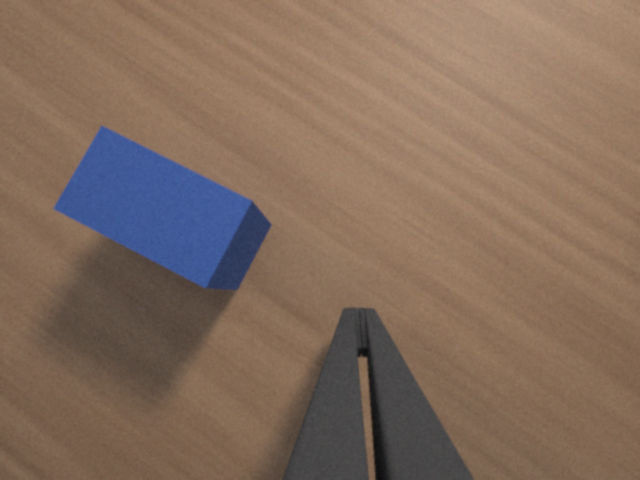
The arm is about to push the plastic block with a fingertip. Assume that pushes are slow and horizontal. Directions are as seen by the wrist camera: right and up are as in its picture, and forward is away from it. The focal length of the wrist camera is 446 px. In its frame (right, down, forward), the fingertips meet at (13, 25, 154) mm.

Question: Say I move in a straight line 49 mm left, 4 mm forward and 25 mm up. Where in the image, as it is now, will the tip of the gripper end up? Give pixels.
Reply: (218, 239)

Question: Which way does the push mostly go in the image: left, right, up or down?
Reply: left

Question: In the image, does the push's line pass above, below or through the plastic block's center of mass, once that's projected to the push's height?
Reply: Through it

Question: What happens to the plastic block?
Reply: It slides along with almost no turn.

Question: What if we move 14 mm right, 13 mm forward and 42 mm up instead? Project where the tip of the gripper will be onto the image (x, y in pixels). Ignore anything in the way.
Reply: (394, 194)
